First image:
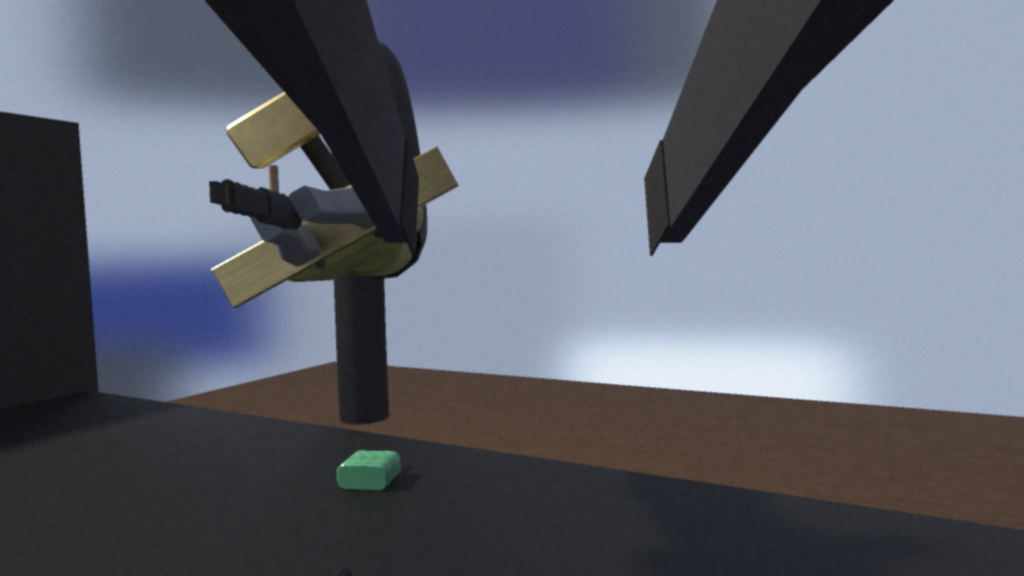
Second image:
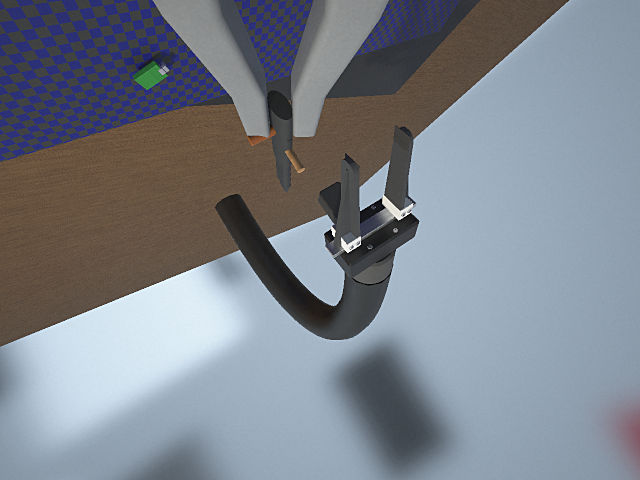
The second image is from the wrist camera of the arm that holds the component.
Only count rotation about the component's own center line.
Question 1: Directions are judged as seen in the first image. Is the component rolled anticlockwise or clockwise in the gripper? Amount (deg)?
27° clockwise
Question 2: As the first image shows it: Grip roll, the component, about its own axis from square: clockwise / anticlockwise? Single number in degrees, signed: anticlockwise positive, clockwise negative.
-27
